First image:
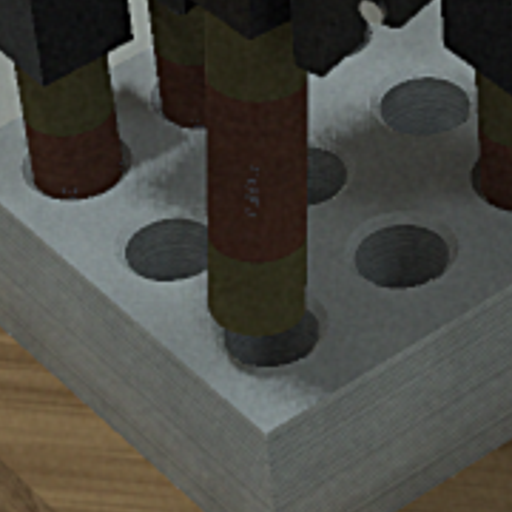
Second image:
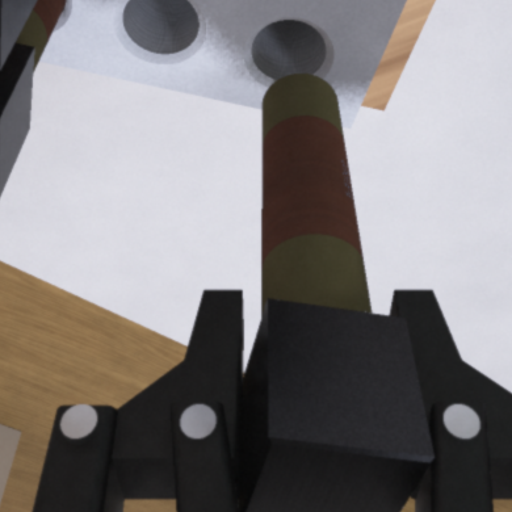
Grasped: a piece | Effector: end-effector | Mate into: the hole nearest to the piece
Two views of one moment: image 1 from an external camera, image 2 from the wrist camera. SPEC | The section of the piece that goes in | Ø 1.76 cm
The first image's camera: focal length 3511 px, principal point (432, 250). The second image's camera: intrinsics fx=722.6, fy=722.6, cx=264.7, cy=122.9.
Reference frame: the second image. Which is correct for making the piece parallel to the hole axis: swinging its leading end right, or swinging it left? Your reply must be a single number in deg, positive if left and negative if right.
-2

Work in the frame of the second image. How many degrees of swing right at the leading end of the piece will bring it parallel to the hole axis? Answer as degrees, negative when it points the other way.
2

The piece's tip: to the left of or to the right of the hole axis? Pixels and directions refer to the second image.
Right

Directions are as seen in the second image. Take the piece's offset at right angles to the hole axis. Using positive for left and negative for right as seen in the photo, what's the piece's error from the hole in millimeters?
-2.6 mm

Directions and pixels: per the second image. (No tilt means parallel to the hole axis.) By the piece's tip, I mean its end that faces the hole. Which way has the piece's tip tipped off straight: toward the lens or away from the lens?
Away from the lens, by 5°.

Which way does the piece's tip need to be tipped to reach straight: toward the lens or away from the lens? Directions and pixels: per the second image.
Toward the lens, by 5°.

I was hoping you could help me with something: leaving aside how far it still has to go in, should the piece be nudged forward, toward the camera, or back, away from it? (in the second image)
forward
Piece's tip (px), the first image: (257, 304)
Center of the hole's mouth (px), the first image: (270, 326)
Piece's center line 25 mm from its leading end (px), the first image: (257, 195)
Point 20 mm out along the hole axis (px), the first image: (261, 245)
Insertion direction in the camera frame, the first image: [0.05, 0.74, 0.67]
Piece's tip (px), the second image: (300, 106)
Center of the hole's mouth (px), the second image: (288, 56)
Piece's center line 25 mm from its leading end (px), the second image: (305, 174)
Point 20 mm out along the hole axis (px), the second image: (288, 108)
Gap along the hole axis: 11.6 mm
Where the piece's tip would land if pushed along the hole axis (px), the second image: (299, 76)
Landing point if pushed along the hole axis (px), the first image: (262, 351)
